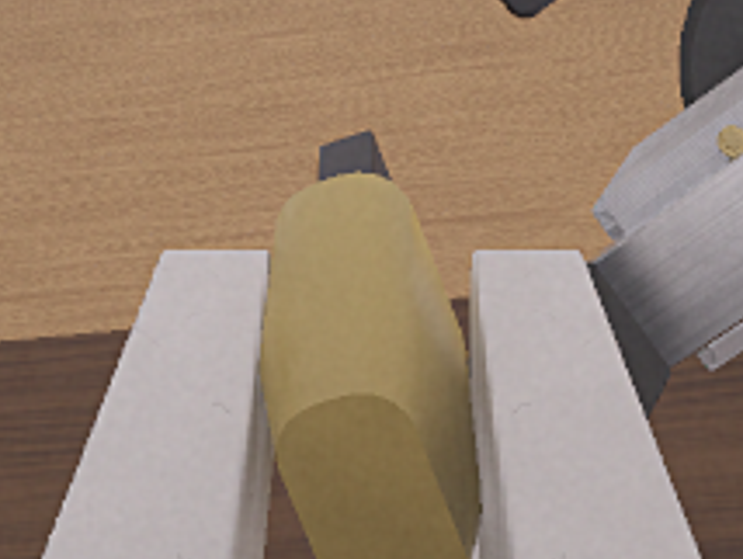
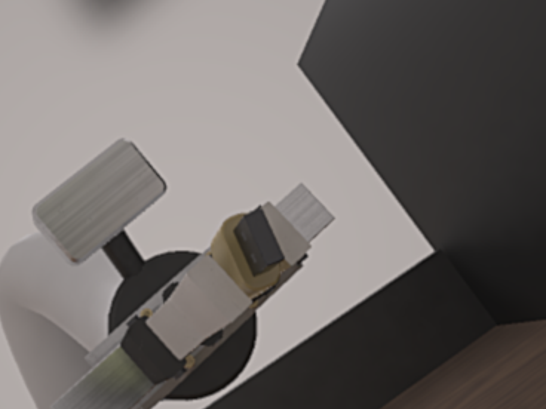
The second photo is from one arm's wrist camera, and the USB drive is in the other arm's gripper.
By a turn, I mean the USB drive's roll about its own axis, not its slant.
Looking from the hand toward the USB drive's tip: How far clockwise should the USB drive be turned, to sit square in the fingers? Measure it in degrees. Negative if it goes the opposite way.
20
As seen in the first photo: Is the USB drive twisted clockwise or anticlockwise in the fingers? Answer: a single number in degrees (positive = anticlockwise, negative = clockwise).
20
